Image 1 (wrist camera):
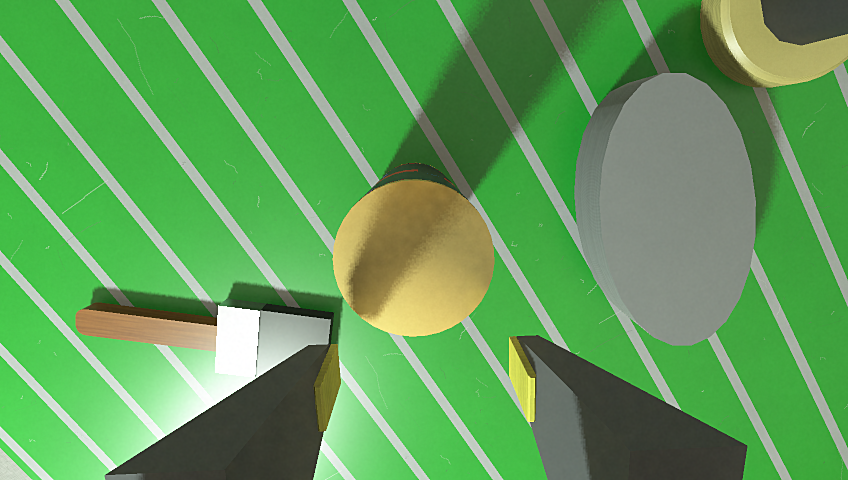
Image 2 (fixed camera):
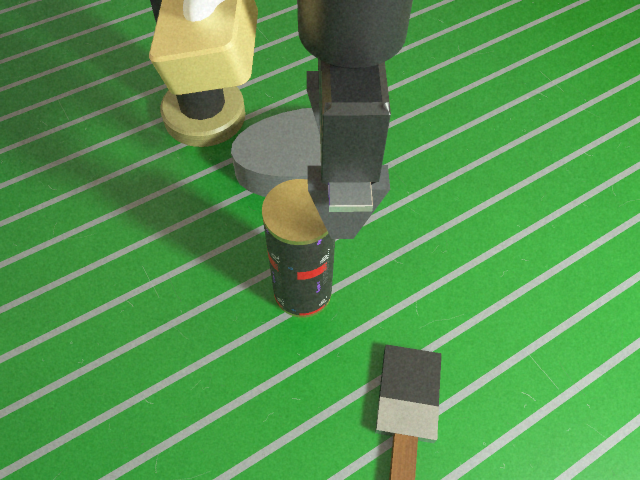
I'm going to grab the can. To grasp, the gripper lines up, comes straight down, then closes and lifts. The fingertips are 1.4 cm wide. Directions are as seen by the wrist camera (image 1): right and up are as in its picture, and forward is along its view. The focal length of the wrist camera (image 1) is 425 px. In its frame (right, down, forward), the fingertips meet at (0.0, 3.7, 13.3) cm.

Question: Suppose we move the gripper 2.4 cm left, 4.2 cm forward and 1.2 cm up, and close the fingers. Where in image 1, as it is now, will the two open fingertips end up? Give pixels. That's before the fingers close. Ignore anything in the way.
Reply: (300, 305) and (429, 299)

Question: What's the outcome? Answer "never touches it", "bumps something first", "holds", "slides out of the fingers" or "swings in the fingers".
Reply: bumps something first

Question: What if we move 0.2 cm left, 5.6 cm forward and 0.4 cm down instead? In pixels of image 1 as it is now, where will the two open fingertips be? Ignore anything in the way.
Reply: (359, 334) and (478, 329)
